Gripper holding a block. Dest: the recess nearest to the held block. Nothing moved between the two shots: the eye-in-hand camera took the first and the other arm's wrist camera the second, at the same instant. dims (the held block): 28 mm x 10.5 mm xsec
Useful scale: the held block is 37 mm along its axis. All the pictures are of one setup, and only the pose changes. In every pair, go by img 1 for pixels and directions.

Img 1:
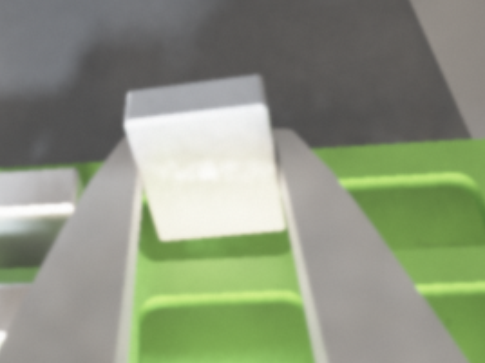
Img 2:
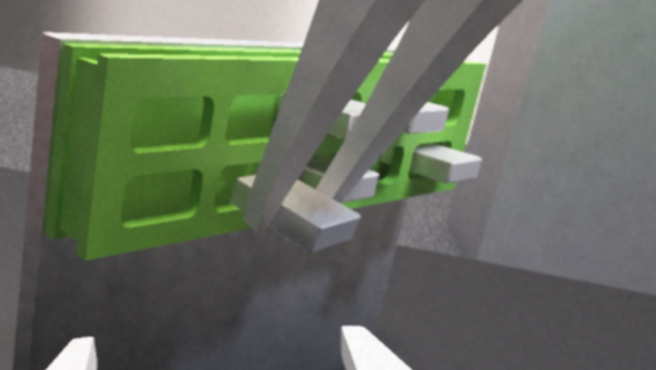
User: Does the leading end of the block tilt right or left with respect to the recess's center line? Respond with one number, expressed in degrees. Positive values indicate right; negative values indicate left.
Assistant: +6
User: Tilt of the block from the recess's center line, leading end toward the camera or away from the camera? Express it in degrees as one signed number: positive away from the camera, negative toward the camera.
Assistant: -10
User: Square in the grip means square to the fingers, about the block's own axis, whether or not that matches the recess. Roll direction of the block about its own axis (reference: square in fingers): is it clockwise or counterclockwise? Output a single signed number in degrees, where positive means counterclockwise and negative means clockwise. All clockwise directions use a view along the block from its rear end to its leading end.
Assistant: -1
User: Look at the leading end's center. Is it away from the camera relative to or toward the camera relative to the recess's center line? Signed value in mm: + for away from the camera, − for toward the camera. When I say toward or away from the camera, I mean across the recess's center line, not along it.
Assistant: -1.3

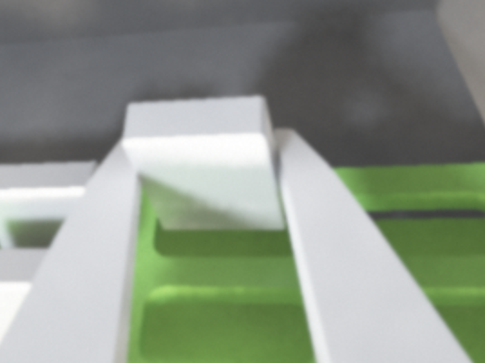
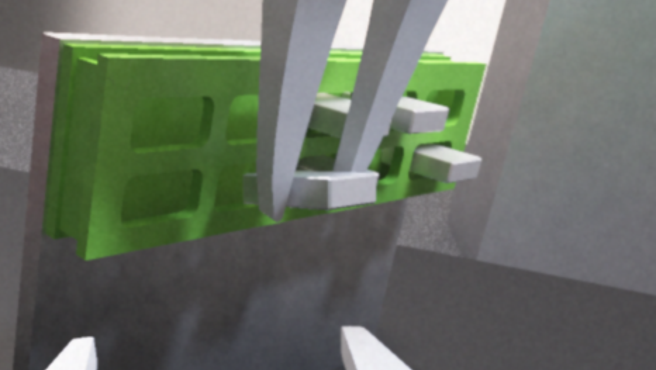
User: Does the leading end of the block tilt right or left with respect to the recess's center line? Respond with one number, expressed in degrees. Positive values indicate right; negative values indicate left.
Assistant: +5
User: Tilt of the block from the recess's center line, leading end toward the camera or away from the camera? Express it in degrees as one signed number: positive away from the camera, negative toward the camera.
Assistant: +15
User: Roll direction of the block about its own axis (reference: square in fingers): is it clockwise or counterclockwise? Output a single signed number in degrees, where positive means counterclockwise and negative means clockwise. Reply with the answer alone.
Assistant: -5
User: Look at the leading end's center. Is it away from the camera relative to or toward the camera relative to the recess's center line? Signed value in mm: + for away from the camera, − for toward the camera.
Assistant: -2.3

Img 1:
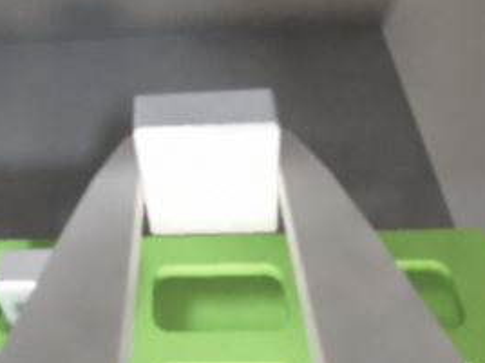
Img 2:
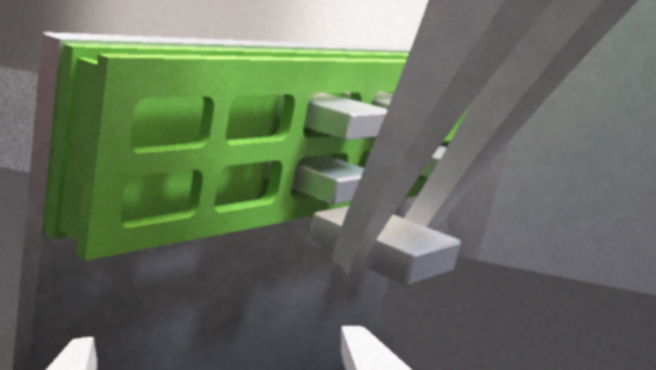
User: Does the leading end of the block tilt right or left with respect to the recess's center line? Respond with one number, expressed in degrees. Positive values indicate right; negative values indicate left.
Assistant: 0
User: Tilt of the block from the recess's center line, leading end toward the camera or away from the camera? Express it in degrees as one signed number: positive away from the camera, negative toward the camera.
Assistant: 0
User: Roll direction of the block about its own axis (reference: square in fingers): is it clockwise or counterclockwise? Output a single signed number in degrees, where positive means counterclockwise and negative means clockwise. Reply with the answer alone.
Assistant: 0
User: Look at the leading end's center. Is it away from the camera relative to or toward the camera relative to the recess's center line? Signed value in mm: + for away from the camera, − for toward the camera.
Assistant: 0.0

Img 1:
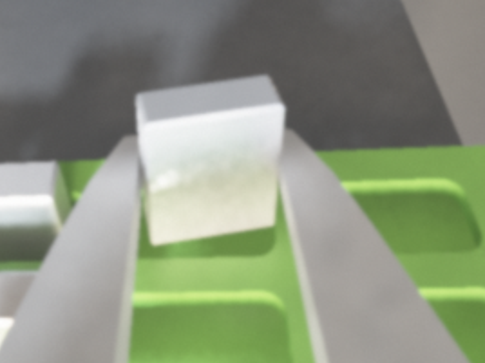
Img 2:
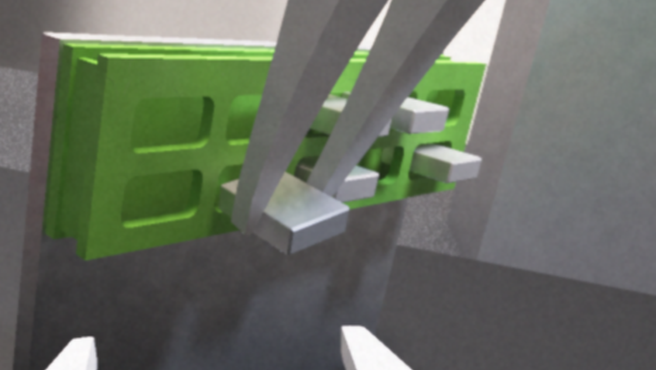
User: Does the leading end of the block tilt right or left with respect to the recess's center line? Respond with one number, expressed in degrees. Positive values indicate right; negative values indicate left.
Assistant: -3
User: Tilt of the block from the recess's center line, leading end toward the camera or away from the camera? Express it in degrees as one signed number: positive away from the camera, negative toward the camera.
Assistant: -6
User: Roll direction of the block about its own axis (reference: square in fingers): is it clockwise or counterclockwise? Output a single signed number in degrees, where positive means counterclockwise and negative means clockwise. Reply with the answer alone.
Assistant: +11
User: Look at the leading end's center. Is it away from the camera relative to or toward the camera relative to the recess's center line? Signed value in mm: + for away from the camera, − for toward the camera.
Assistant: -0.3

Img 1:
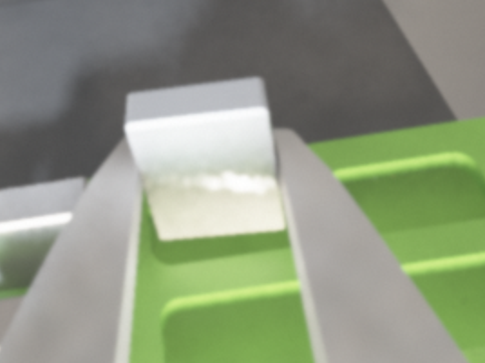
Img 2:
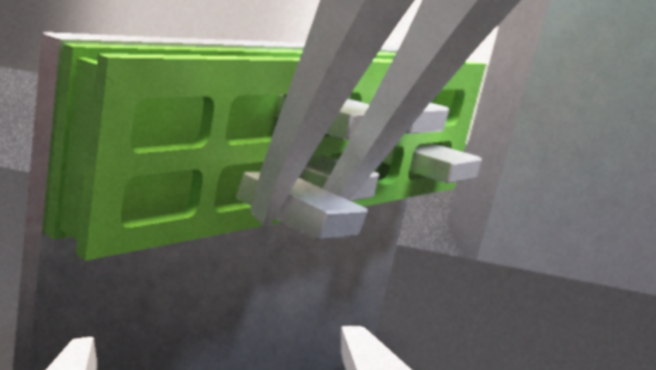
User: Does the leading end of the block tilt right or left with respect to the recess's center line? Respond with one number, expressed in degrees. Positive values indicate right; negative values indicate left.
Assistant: +4
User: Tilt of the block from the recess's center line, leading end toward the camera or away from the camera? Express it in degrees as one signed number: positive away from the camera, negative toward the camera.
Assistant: -4
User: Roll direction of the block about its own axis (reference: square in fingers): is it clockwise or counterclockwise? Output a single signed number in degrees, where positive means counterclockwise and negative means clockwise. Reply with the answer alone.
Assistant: 0
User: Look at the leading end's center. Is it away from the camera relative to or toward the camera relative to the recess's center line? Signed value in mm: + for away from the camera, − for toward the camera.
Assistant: -1.8

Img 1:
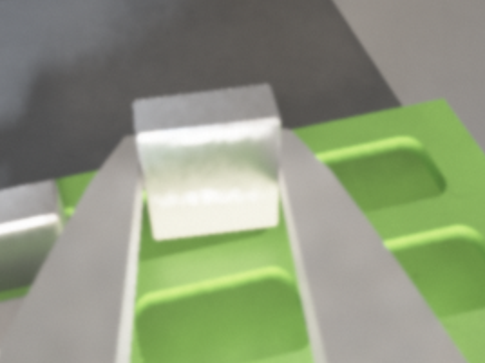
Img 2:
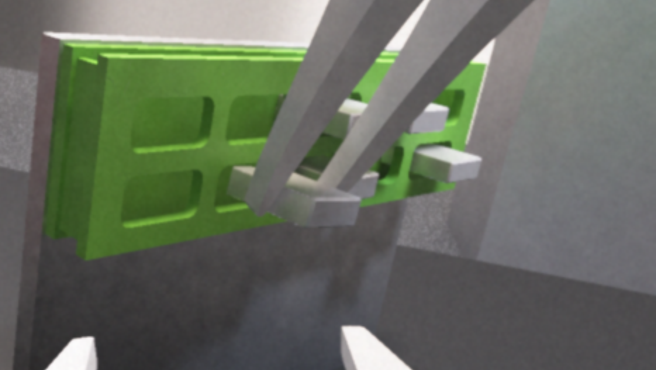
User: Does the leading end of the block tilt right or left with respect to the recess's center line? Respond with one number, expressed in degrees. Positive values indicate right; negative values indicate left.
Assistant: +1
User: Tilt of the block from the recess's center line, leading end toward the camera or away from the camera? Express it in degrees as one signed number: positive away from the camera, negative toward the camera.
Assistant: 0
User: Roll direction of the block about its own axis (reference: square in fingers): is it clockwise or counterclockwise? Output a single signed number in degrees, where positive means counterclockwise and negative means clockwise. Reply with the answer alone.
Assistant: +6
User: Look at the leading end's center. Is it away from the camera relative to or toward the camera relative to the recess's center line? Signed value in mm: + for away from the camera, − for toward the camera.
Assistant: -3.2
